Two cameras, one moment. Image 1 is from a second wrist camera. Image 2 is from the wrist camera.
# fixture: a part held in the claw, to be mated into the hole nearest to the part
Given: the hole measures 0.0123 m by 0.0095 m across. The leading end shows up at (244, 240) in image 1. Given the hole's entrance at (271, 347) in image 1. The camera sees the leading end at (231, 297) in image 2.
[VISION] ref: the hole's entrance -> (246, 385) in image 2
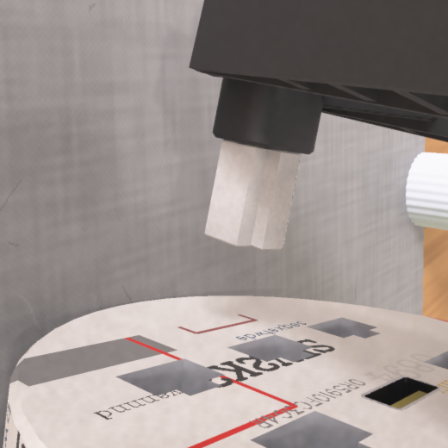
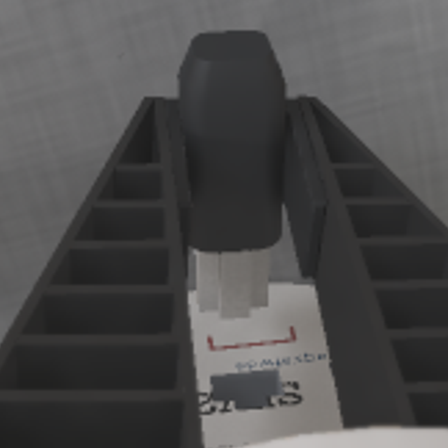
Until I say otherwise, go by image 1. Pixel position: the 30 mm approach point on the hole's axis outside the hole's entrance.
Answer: (290, 149)
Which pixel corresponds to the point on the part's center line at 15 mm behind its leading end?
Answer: (262, 145)
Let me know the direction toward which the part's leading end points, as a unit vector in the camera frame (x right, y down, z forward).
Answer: [-0.19, 0.98, 0.03]
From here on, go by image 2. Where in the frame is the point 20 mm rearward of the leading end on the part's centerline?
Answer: (232, 205)
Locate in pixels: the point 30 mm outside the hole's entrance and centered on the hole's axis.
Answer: (243, 244)
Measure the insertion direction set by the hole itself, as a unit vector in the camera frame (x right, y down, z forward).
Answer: [0.11, 0.85, 0.52]
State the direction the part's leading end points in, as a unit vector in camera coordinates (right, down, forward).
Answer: [0.09, 0.79, 0.60]
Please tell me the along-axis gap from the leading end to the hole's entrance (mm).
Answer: 15.2
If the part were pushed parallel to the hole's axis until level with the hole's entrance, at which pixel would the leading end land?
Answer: (233, 365)
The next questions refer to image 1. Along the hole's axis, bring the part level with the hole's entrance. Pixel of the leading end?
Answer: (235, 338)
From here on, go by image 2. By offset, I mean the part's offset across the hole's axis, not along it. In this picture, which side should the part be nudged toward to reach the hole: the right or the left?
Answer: It should be nudged toward the right.
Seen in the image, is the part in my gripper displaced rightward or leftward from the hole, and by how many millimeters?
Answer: Leftward, 2.2 mm
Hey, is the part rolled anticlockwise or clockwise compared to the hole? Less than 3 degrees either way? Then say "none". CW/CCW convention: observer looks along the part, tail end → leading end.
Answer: none
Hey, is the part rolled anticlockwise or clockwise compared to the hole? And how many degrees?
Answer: 1.9 degrees clockwise
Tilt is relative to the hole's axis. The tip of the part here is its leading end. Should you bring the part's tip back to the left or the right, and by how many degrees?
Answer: The right, 1.8°
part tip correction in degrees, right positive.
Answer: 1.8
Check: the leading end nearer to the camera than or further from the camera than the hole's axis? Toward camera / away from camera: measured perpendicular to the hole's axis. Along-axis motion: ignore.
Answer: further
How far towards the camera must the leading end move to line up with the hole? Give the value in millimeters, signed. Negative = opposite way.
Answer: 5.6
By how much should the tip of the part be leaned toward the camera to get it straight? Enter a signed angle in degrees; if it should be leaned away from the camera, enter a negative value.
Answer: 5.7°
